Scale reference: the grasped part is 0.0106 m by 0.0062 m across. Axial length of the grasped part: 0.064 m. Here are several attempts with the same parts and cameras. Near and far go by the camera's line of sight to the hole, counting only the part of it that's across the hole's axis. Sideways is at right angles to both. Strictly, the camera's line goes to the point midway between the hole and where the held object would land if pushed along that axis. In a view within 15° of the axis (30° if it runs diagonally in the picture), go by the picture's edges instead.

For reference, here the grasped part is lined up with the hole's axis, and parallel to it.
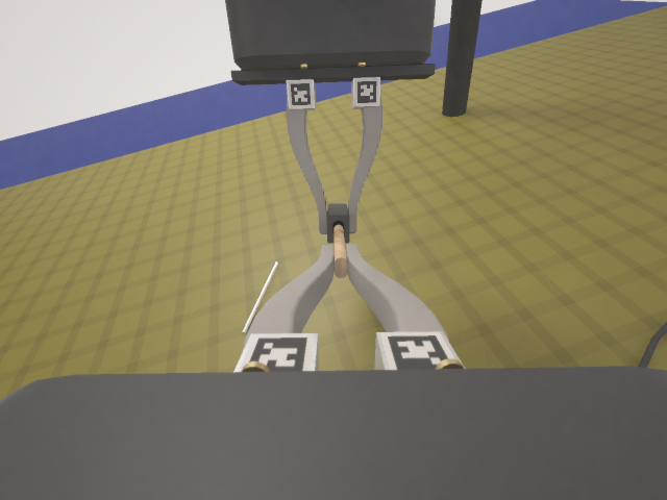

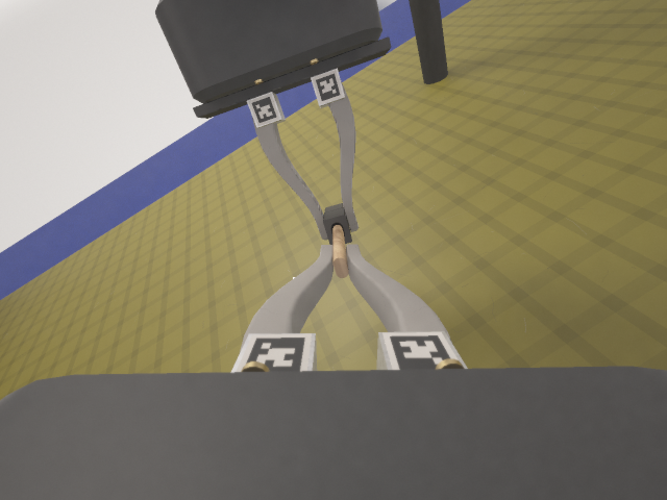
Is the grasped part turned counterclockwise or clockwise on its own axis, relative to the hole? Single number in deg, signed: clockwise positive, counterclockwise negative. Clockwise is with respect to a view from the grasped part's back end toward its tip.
0
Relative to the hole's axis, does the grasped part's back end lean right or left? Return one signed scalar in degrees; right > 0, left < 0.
0
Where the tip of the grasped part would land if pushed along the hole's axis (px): [338, 231]
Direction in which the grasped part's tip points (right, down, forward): [-0.01, -0.33, 0.94]
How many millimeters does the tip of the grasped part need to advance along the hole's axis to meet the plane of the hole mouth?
Can't tell exactly from this far: about 0 to 15 mm. A closer look would help.

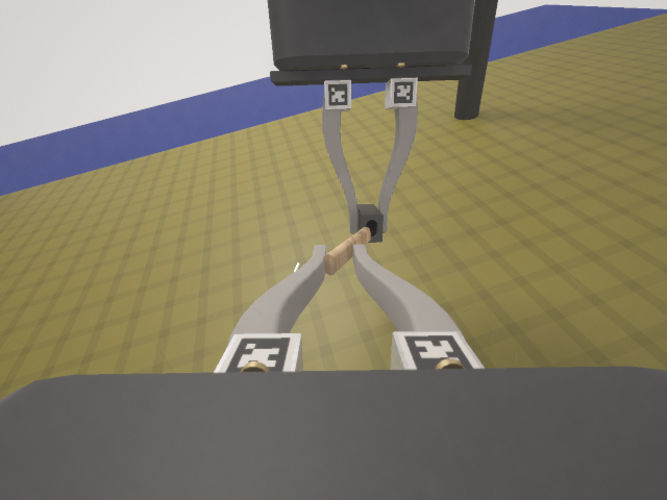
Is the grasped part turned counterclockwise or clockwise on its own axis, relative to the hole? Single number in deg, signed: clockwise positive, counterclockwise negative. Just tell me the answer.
-5
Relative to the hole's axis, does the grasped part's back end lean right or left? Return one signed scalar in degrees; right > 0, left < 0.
-19
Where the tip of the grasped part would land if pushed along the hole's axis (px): [364, 230]
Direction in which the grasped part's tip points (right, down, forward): [0.36, -0.28, 0.89]
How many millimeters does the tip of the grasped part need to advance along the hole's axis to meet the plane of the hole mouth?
Can't tell exactly from this far: about 2 to 24 mm. A closer look would help.

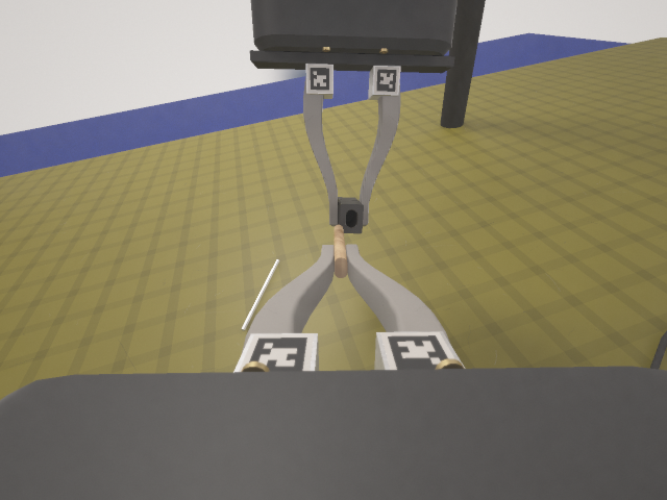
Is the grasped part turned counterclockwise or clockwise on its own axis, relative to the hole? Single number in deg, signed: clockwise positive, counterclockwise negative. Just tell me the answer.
-2
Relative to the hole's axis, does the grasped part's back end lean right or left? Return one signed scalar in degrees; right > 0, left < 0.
-2
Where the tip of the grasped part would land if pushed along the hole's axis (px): [338, 231]
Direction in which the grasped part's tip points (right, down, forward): [-0.01, -0.33, 0.94]
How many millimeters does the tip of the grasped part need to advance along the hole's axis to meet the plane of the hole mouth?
Can't tell exactly when looking along the axis: about 0 to 16 mm. A side view would help.

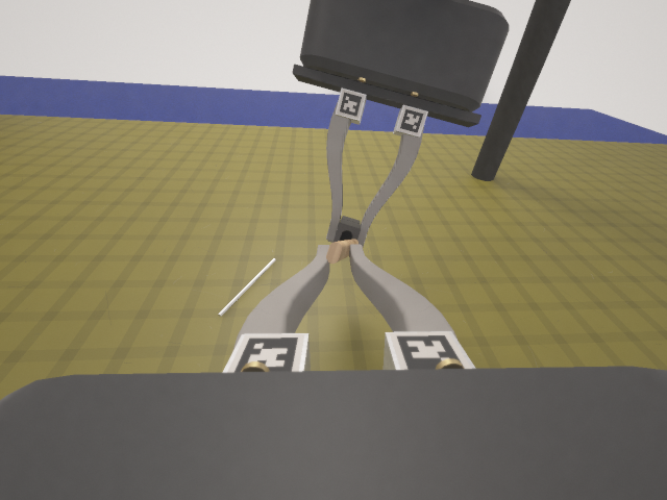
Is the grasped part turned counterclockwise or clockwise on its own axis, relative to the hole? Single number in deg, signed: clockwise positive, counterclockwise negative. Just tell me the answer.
1
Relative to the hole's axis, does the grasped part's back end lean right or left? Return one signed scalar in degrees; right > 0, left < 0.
-7
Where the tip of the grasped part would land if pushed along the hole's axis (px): [353, 244]
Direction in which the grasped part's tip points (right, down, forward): [0.19, -0.07, 0.98]
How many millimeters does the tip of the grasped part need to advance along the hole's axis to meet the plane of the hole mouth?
Can't tell exactly when looking along the axis: about 0 to 19 mm. A side view would help.

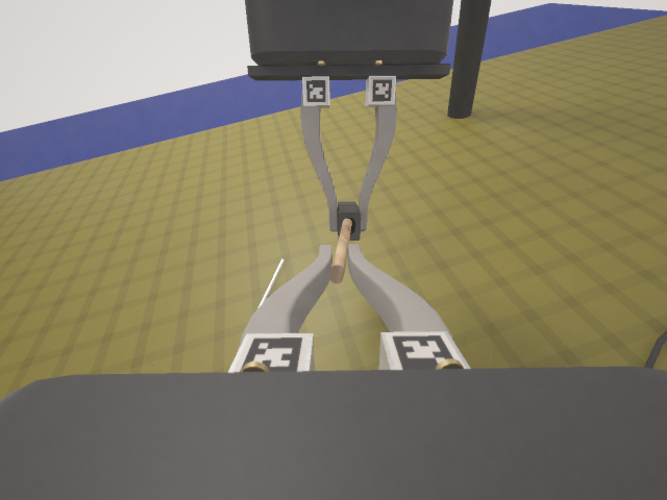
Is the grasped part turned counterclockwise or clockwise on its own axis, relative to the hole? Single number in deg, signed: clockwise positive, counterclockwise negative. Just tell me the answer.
10
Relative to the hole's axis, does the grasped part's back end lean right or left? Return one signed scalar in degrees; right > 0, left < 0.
-6
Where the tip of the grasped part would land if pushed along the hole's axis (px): [346, 222]
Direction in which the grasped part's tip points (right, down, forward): [0.10, -0.45, 0.89]
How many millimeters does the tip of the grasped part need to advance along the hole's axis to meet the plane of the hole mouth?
Can't tell exactly when looking along the axis: about 1 to 23 mm. A side view would help.

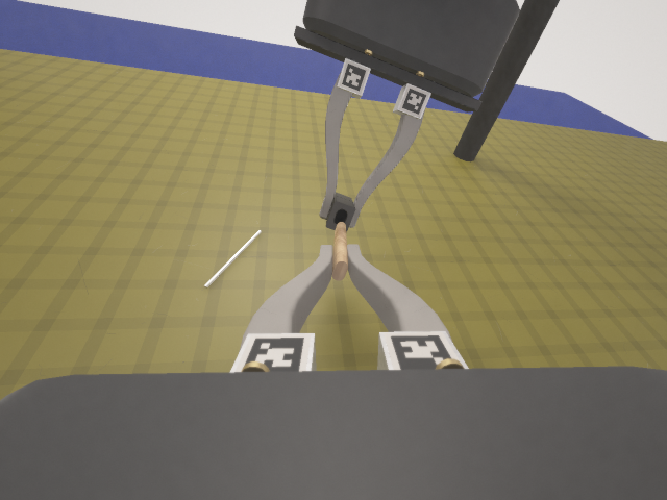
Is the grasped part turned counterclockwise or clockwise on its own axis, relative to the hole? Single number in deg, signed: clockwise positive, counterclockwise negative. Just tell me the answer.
-1
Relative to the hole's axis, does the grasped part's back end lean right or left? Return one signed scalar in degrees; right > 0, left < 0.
-1
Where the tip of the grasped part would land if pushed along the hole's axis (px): [339, 225]
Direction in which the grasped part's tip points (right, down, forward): [0.01, -0.39, 0.92]
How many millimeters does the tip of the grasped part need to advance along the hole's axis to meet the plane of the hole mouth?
Can't tell exactly when looking along the axis: about 3 to 25 mm. A side view would help.

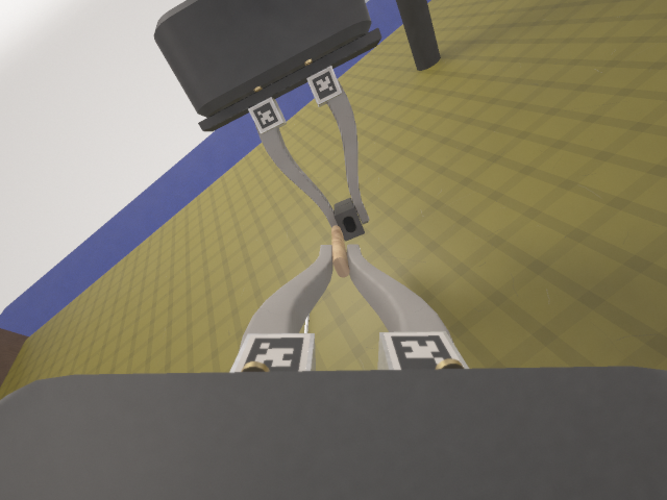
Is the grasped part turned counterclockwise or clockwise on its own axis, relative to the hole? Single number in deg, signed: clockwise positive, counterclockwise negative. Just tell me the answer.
0
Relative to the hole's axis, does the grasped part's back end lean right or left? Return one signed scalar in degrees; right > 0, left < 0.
1
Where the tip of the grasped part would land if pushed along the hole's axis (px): [337, 229]
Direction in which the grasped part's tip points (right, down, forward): [-0.03, -0.32, 0.95]
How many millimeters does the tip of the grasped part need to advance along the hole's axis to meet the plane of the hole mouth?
Can't tell exactly when looking along the axis: about 0 to 20 mm. A side view would help.
